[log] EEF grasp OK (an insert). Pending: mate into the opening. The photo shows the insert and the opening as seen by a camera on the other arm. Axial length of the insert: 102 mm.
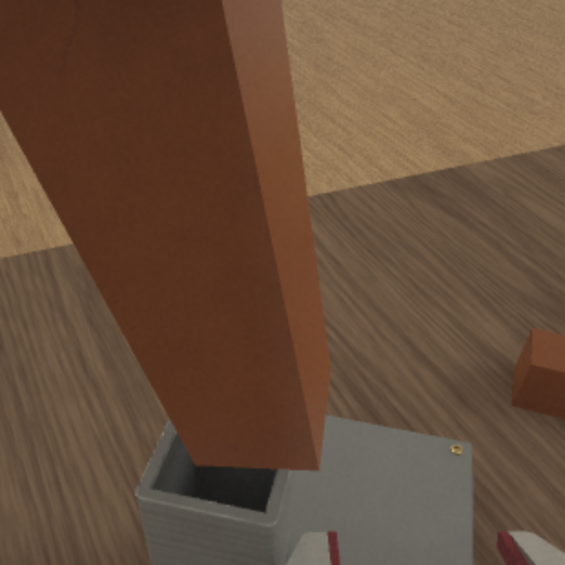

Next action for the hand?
Tilt the insert's back end 12° to the right and 8° further from the camera, pivoting on its tip. Twist it 4° clockwise, as seen from its back end. Move the insert 7.9 mm to the left and 2.4 mm further from the camera. Then push it straight in.
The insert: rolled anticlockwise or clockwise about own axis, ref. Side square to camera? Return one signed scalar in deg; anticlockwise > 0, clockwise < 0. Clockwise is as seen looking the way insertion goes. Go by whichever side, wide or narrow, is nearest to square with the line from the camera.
-23
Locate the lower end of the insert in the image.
(265, 414)
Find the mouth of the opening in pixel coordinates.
(224, 454)
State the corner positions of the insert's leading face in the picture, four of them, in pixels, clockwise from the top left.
(219, 366), (330, 368), (319, 471), (195, 465)
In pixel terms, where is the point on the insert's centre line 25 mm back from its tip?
(237, 323)
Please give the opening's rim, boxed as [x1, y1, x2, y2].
[151, 404, 289, 511]
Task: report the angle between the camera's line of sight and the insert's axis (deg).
35
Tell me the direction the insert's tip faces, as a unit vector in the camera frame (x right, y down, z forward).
[0.14, 0.58, 0.80]
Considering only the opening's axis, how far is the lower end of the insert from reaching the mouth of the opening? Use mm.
14.9 mm
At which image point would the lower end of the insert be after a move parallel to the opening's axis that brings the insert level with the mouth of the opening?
(263, 463)
